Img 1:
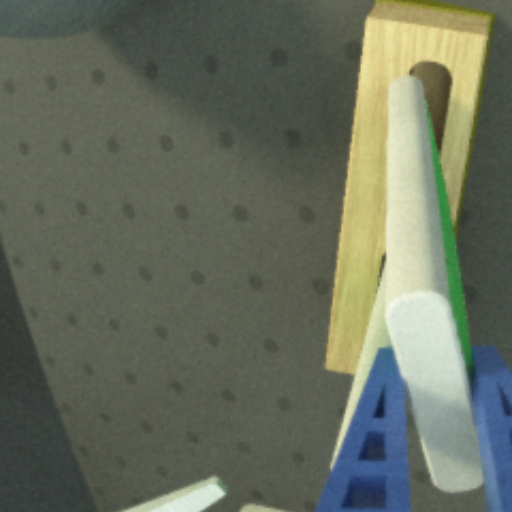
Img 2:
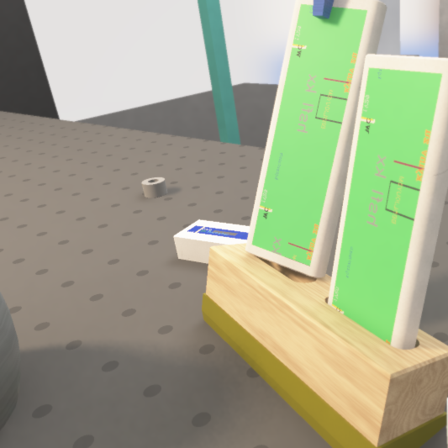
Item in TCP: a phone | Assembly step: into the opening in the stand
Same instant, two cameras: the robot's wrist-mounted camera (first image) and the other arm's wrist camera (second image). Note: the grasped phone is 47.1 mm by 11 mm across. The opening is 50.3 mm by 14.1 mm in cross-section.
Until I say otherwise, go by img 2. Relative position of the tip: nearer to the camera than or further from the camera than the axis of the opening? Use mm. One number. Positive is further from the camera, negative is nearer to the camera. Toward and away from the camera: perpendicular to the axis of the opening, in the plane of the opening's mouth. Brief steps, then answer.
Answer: Img 2: tip at x=283, y=263, opening at x=281, y=264
Img 1: tip at x=419, y=144, opening at x=421, y=135
Let g be the gap along the axis, d the offset away from img 2's camera, and s the offset to the right in img 2
s ≈ 1.3 mm
In img 2 it looks 0.5 mm out along the axis: 0.94 g + 0.35 d = 0.5
In img 1 it looks 2.9 mm out along the axis: 0.35 g - 0.8 d + 0.48 s = 2.9
Solving: g = 1.4 mm, d = -2.2 mm
Answer: -2.2
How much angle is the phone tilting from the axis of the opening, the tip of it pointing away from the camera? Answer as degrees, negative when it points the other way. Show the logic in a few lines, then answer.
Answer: If it were straight, the phone would be seen about 70° from end-on
It's seen about 75° from end-on
Its rear end leans 75 - 70 = 5° further from the camera, so its tip points nearer to the camera
Answer: -5
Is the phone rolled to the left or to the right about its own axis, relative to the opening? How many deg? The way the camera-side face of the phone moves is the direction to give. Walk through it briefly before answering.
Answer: Across its tip, its midline runs from x=249, y=250 to x=321, y=277
Matched to the opening, that would run from x=260, y=249 to x=310, y=279
So it's rolled about 21° to the right
Answer: right, 21 deg
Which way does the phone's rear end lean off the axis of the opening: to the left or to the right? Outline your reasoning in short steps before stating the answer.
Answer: Tip at x=283, y=263
50 mm back along its center line: x=304, y=167
If it were straight, that would be at x=296, y=167
The difference has a component of 8.6 px to the right
At about 2.05 px/mm, that's 8.6 / 2.05 = 4.2 mm
Its rear end leans asin(4.2 / 50) = 5° that way, so its tip points to the left
Answer: right
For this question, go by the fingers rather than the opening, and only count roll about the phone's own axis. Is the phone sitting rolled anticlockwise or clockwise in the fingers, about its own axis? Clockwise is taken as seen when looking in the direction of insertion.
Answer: anticlockwise
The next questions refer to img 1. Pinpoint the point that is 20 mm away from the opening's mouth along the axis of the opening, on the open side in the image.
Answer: x=415, y=158
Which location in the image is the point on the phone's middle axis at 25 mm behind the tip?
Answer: x=421, y=174
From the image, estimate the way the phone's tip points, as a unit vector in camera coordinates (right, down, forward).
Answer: [0.01, -0.36, 0.93]
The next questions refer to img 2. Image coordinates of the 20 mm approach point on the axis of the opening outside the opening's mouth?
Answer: x=285, y=227
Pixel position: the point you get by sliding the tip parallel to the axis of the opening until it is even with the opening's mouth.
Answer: x=283, y=265
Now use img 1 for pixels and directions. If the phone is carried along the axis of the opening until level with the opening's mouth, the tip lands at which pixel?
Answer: x=419, y=142
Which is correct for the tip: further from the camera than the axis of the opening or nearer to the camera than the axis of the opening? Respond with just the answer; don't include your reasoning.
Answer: further
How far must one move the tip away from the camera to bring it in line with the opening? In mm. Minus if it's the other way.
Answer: -2.6
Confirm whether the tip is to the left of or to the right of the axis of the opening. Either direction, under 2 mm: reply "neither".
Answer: neither
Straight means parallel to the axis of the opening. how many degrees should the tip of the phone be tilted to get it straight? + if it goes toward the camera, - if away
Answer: +2°
